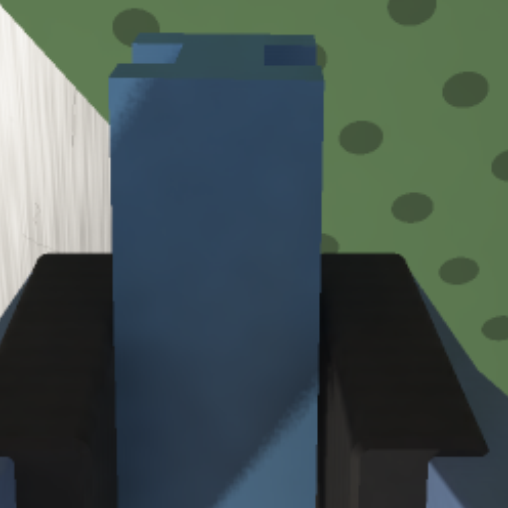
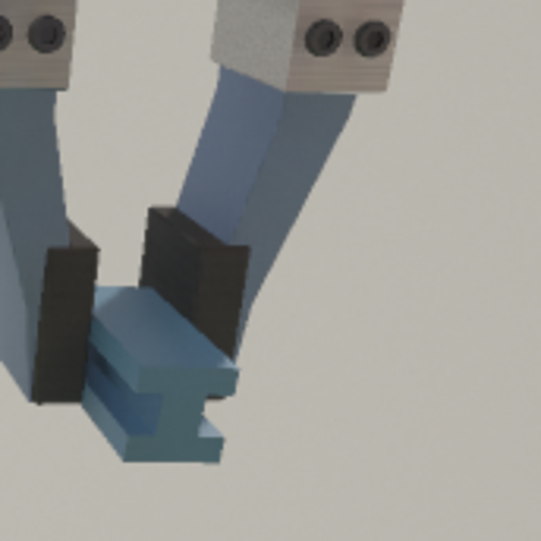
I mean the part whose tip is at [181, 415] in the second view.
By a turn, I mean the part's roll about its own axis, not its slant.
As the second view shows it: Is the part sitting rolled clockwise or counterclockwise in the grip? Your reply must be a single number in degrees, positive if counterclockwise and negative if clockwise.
-3
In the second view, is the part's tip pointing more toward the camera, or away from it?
Toward
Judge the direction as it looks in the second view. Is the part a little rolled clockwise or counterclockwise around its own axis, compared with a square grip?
Clockwise
